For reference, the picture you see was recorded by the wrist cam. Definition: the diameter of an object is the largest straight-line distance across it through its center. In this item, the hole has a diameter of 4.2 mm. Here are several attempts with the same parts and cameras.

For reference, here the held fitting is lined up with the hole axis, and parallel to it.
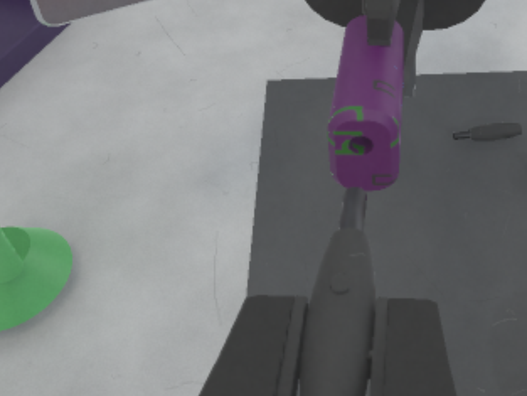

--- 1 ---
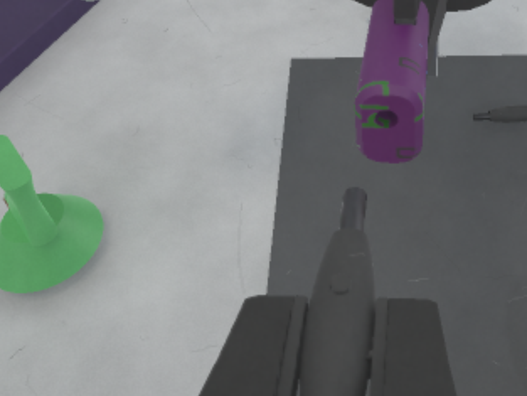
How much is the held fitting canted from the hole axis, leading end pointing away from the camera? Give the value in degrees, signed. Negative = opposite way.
2
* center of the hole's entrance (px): [386, 119]
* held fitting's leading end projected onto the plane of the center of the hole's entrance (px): [367, 118]

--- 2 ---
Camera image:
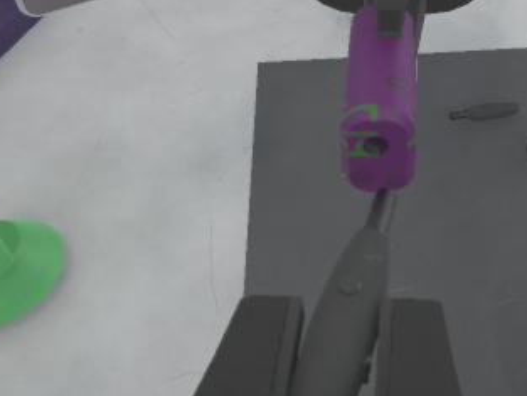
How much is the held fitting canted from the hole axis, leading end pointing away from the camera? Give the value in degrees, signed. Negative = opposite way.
0
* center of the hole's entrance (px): [375, 146]
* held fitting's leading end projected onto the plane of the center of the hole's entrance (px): [387, 164]

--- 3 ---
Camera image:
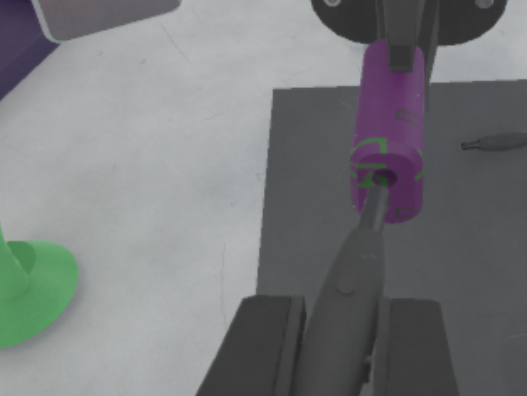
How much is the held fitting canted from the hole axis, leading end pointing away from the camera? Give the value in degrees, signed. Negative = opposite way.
-3
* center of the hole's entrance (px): [384, 178]
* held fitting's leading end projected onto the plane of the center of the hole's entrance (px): [381, 166]

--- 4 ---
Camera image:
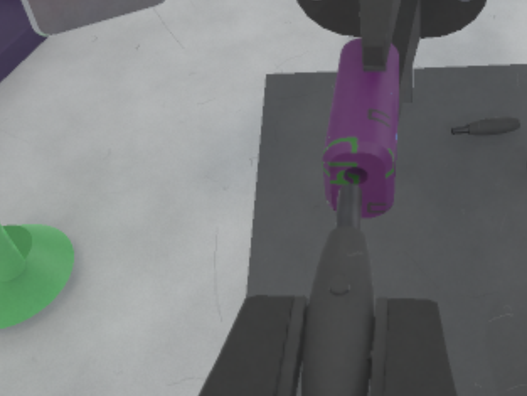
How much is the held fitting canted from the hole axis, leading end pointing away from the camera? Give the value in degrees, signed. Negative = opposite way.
0
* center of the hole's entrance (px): [355, 175]
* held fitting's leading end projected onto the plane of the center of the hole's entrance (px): [355, 151]

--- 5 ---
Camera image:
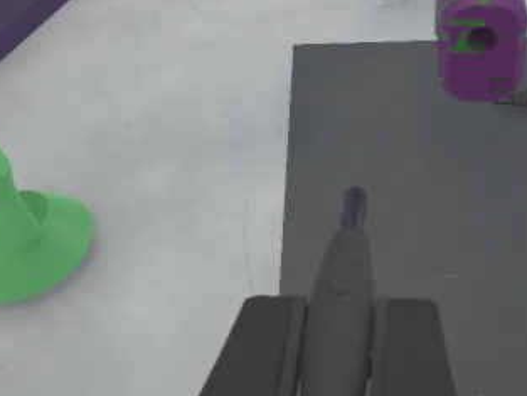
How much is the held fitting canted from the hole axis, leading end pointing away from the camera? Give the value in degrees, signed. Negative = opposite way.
1
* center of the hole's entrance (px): [481, 39]
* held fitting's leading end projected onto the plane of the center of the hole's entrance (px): [356, 182]

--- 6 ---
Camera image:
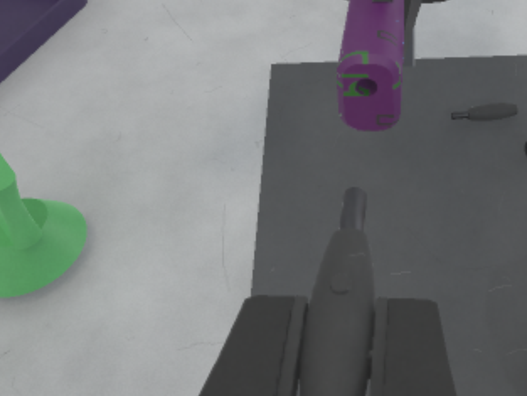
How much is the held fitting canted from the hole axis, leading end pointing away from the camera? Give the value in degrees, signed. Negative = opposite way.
0
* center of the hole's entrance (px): [366, 87]
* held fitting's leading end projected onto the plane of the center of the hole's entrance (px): [367, 87]

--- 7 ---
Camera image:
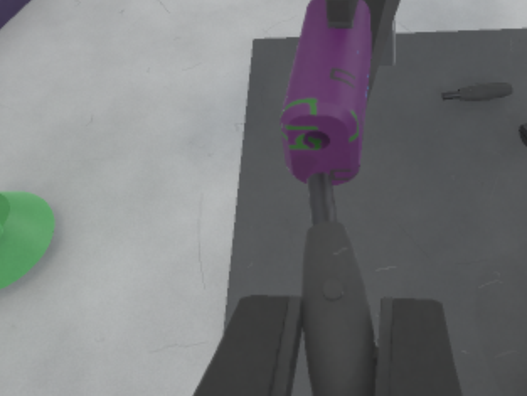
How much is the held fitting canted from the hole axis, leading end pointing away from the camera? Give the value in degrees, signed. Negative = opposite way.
-5
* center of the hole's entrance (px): [316, 140]
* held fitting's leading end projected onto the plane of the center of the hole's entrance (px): [323, 151]
